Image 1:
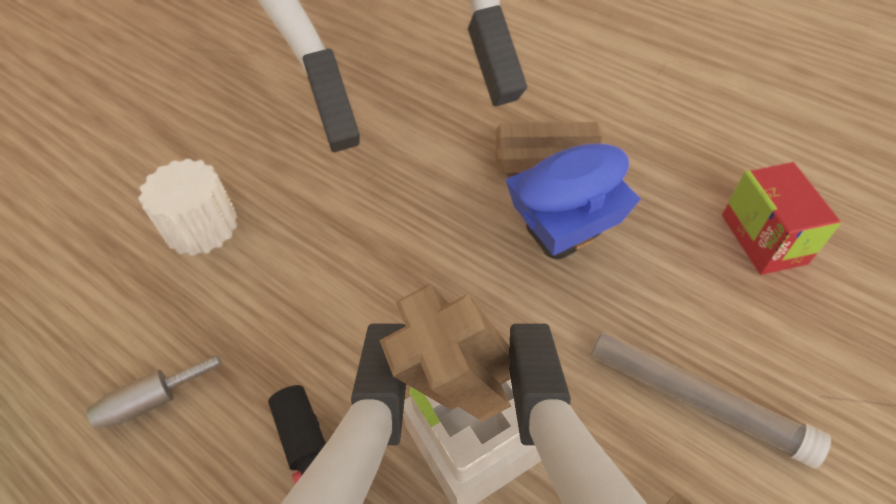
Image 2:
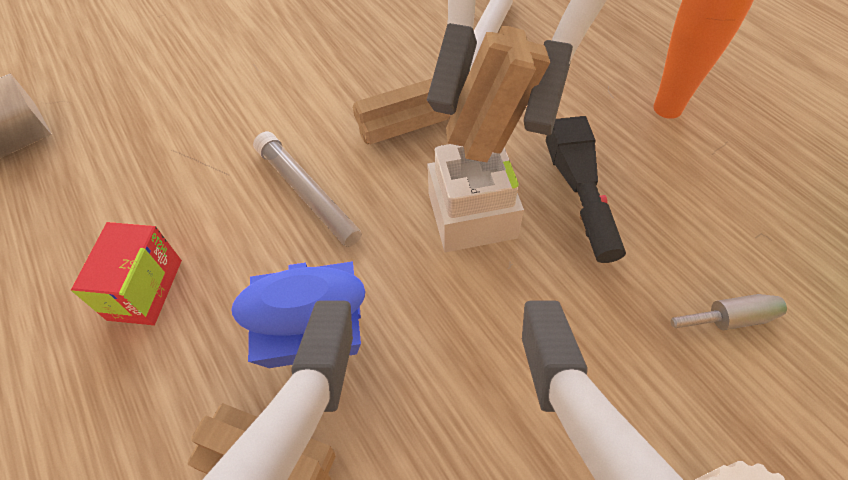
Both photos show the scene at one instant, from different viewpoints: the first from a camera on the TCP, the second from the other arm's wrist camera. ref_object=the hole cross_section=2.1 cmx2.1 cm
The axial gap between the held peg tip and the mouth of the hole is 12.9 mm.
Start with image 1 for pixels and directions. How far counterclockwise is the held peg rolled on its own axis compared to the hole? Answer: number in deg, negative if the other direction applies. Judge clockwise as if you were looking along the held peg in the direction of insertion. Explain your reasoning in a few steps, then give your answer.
Across its tip, its midline runs from (450, 394) to (512, 362)
Matched to the hole, that would run from (453, 399) to (509, 357)
So it's rolled about 10° clockwise
Answer: -10

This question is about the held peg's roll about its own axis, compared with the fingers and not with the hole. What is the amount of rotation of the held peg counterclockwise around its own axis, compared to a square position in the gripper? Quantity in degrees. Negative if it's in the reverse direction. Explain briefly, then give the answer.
Across its tip, its midline runs from (450, 394) to (512, 362)
Square in the fingers, that would run from (447, 380) to (515, 375)
So it's rolled about 23° counterclockwise
Answer: +23

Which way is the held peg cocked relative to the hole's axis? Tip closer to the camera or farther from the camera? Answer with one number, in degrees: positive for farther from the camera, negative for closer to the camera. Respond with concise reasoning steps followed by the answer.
Tip at (481, 378)
30 mm back along its center line: (445, 347)
If it were straight, that would be at (483, 318)
The difference has a component of 26.1 px closer to the camera
At about 4.25 px/mm, that's 26.1 / 4.25 = 6.1 mm
Its tail end leans asin(6.1 / 30) = 12° that way, so its tip points farther from the camera
Answer: +12

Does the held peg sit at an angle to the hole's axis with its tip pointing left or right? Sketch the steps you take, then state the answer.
Tip at (481, 378)
30 mm back along its center line: (445, 347)
If it were straight, that would be at (483, 318)
The difference has a component of 36.2 px left
At about 4.78 px/mm, that's 36.2 / 4.78 = 7.6 mm
Its tail end leans asin(7.6 / 30) = 15° that way, so its tip points right
Answer: right

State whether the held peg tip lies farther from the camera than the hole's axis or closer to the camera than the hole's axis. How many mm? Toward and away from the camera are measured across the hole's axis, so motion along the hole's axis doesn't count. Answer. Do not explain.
1.2 mm farther

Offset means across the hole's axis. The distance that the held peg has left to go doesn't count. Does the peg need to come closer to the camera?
Yes.

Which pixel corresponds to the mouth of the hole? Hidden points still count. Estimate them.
(474, 402)

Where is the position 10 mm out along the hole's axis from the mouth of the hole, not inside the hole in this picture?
(474, 387)

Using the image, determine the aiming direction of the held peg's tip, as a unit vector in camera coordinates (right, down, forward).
[0.29, 0.39, 0.87]

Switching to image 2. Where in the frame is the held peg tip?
(472, 143)

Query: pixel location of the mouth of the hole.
(475, 165)

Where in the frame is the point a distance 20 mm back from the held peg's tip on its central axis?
(493, 98)

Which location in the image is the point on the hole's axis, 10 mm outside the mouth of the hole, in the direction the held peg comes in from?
(477, 147)

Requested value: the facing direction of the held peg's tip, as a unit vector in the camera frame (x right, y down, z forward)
[-0.29, 0.60, 0.74]

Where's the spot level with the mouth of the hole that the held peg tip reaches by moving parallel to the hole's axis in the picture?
(470, 167)

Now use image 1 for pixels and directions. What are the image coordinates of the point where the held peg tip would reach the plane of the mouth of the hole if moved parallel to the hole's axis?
(480, 398)

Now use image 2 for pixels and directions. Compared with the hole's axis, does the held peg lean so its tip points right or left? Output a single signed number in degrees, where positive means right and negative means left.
-18
